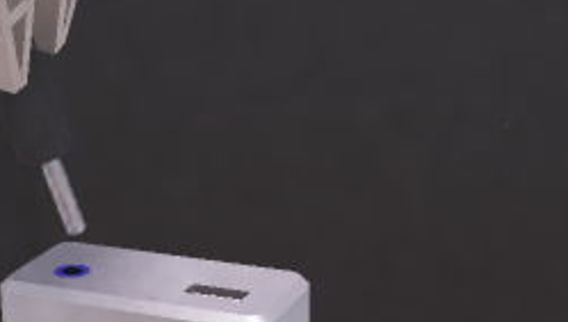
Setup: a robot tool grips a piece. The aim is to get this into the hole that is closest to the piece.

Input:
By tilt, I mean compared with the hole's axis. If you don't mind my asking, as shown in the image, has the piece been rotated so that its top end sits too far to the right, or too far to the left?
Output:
Its top end sits 16° too far to the left.

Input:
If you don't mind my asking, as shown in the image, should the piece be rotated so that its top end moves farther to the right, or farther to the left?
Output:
Its top end should move 16° farther to the right.

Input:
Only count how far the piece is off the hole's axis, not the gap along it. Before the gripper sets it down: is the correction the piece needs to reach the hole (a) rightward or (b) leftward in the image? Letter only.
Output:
b

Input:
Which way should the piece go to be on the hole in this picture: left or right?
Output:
left

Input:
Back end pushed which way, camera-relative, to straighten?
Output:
Away from the camera.

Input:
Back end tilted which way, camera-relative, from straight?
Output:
Toward the camera.
